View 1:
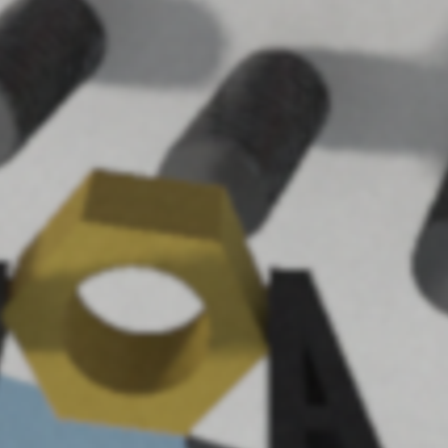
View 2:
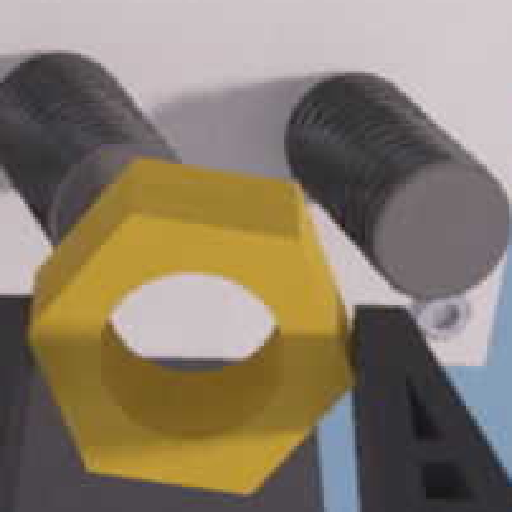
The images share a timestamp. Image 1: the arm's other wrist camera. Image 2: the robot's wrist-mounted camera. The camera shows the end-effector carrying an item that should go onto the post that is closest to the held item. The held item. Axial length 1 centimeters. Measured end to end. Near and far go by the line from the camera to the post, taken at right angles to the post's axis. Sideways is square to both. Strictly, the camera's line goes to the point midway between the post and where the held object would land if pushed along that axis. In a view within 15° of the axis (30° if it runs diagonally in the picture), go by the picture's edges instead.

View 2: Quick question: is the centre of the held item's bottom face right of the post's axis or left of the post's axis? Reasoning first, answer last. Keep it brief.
Leading end at (193, 293), post at (126, 218)
Gap along the axis ≈ 14.9 mm
Pushed straight on, it lands at (139, 218)
Its miss has a component of 12.8 px right
Scale that way ≈ 13.08 px/mm
Offset = 12.8 / 13.08 = 1.0 mm
Answer: right
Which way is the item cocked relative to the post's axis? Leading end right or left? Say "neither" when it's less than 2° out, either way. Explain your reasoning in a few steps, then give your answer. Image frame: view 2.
Leading end at (193, 293)
10 mm back along its center line: (191, 356)
If it were straight, that would be at (234, 350)
The difference has a component of 41.6 px left
At about 14.59 px/mm, that's 41.6 / 14.59 = 2.9 mm
Its back end leans asin(2.9 / 10) = 17° that way, so its leading end points right
Answer: right
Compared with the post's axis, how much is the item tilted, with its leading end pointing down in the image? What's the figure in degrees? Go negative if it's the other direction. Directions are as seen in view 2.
-2
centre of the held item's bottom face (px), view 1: (145, 271)
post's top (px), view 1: (210, 196)
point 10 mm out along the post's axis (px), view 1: (174, 247)
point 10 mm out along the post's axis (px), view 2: (161, 268)
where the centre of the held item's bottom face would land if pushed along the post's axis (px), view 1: (200, 193)
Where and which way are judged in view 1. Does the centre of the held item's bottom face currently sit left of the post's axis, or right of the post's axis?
left
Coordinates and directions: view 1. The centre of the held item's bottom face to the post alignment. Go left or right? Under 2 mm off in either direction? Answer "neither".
neither
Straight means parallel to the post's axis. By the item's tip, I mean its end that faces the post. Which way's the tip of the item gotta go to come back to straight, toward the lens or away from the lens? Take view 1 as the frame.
Toward
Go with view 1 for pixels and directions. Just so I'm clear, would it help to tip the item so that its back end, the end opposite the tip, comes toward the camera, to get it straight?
No
